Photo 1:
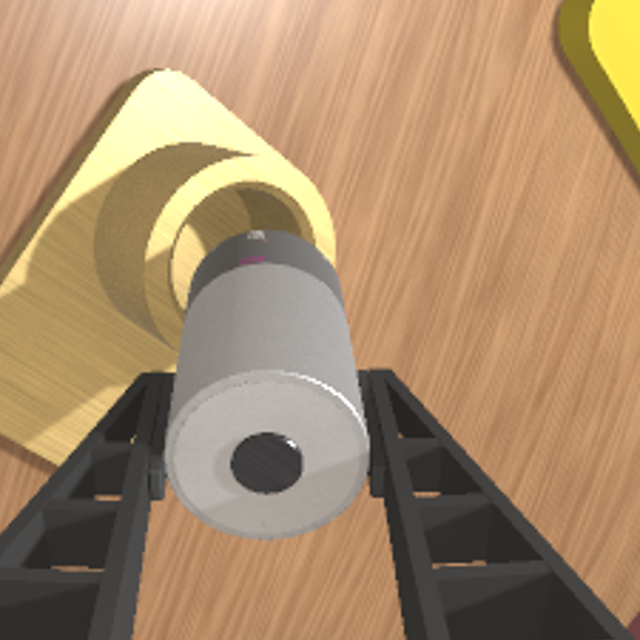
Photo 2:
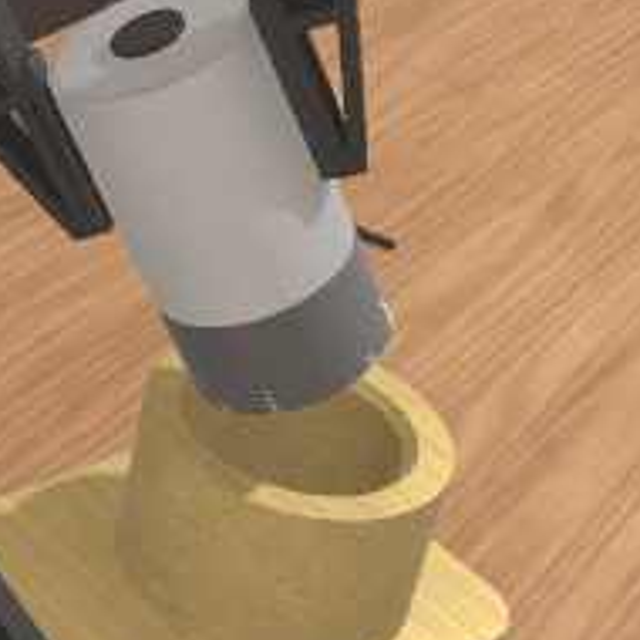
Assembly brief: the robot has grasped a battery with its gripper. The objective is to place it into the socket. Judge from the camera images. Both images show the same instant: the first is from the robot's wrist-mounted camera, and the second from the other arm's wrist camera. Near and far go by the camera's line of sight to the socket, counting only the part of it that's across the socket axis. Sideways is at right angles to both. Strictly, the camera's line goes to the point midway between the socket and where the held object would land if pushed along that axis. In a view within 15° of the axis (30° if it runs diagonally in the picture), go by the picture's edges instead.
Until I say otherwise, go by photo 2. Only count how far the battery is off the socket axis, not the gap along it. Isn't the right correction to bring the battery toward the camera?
No
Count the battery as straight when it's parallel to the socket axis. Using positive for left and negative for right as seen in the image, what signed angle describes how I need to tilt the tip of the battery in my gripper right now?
29°
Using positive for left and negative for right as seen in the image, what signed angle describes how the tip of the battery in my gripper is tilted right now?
-29°
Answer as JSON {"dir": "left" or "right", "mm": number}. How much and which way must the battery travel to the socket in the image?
{"dir": "right", "mm": 4}
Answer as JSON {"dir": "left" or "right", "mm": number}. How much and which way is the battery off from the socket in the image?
{"dir": "left", "mm": 4}
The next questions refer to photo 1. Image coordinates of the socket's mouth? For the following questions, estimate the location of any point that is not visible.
(244, 265)
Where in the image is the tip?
(265, 300)
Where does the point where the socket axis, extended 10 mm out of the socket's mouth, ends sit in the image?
(266, 274)
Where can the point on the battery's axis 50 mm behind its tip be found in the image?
(266, 425)
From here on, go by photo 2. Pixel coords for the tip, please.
(289, 345)
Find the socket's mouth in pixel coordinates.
(297, 419)
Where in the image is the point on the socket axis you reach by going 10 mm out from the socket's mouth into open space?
(309, 371)
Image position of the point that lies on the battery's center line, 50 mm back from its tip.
(176, 96)
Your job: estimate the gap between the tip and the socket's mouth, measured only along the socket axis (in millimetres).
16 mm
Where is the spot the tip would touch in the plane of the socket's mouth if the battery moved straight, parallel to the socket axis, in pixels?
(269, 426)
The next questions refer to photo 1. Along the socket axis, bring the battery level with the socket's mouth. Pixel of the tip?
(229, 283)
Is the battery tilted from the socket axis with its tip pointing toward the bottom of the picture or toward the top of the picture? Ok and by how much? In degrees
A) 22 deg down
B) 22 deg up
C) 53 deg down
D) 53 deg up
B
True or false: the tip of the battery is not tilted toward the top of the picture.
False
